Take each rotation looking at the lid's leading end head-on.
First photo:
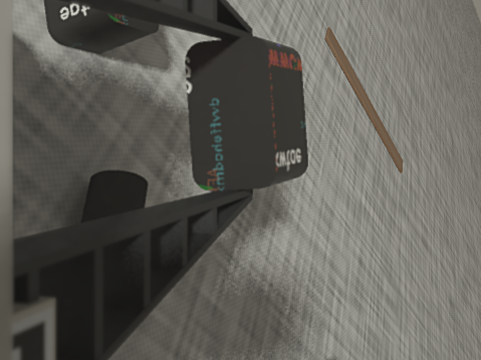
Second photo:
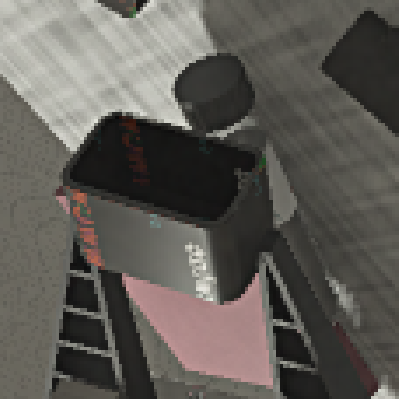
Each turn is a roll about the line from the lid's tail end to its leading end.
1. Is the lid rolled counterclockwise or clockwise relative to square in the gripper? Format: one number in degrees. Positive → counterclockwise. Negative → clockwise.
-4.2
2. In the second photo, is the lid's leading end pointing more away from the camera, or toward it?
Toward
